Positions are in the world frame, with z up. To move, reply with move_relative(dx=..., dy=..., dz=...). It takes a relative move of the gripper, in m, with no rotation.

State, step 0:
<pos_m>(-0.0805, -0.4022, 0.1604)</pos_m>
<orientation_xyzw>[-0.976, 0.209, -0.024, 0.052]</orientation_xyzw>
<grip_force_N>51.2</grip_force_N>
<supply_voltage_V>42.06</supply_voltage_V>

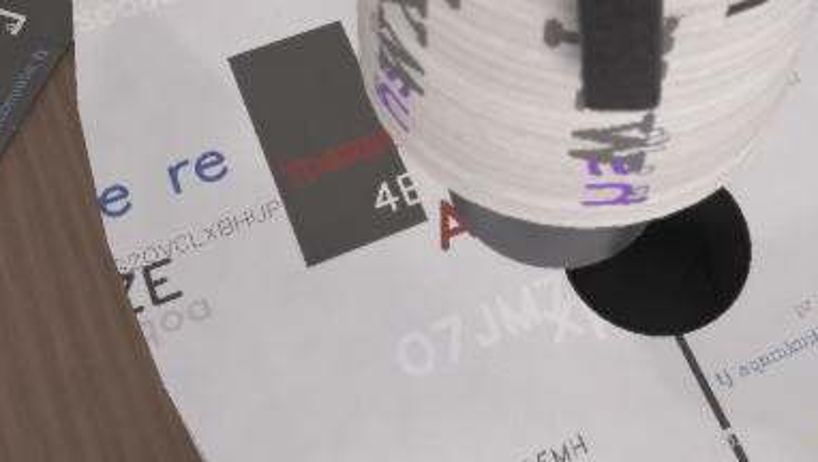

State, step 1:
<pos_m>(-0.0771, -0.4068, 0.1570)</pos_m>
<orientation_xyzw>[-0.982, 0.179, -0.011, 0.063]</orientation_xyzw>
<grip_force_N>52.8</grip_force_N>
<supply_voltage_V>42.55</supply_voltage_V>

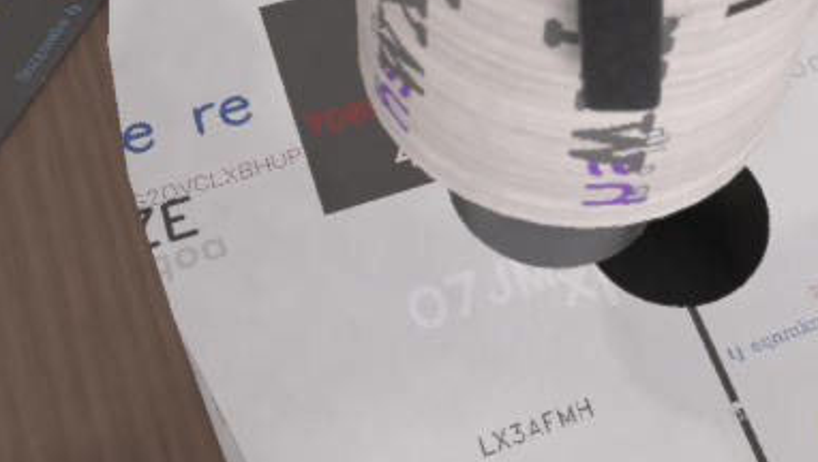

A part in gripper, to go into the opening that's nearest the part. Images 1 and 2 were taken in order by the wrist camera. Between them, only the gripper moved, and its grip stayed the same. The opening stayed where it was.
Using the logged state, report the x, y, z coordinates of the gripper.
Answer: (-0.0771, -0.4068, 0.1570)
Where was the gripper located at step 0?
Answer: (-0.0805, -0.4022, 0.1604)
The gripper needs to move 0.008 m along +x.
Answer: move_relative(dx=0.0080, dy=0.0000, dz=0.0000)
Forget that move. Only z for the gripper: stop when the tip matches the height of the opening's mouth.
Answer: move_relative(dx=0.0000, dy=0.0000, dz=-0.0210)
